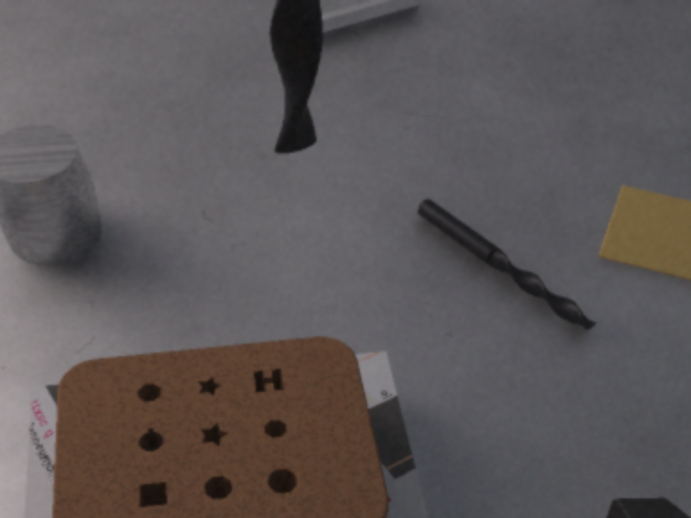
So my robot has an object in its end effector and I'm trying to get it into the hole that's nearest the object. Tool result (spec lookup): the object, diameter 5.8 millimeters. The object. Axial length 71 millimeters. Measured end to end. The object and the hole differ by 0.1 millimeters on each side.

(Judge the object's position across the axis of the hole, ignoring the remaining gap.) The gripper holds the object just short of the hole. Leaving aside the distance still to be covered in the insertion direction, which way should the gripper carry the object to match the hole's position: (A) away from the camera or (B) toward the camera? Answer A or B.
B

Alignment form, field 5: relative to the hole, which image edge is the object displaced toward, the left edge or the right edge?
Right edge

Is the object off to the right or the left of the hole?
It's off to the right.

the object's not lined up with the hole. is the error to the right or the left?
to the right
